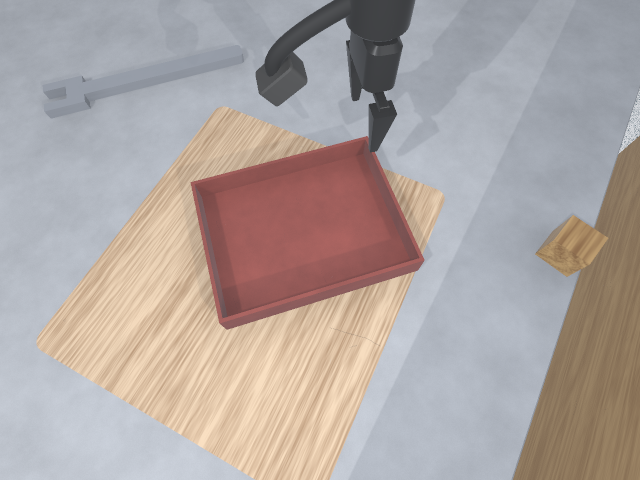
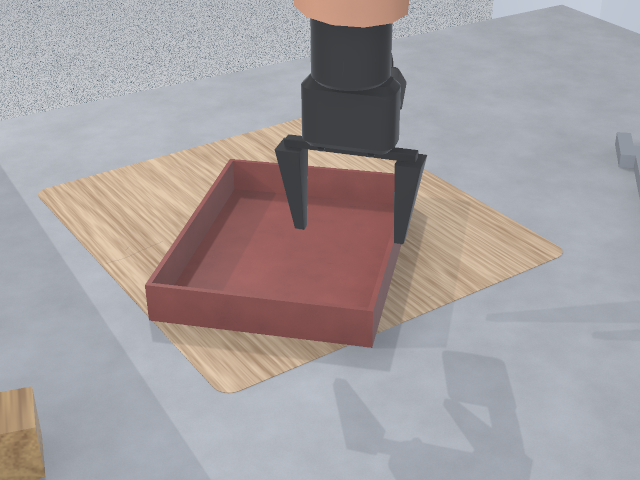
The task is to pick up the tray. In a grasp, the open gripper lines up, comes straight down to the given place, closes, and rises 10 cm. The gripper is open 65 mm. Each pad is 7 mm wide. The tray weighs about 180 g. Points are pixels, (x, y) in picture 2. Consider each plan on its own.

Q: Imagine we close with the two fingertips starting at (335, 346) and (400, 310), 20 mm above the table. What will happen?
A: It slips out as the fingers close.

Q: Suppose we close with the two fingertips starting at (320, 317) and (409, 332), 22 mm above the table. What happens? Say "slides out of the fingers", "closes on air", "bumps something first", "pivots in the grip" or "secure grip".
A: bumps something first

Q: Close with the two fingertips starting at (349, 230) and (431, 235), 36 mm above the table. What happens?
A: The fingers miss it, and close on air.

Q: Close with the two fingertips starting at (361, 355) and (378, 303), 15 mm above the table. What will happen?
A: A finger hits the tray on the way in.

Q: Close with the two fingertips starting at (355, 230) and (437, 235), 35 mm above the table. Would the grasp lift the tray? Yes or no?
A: No
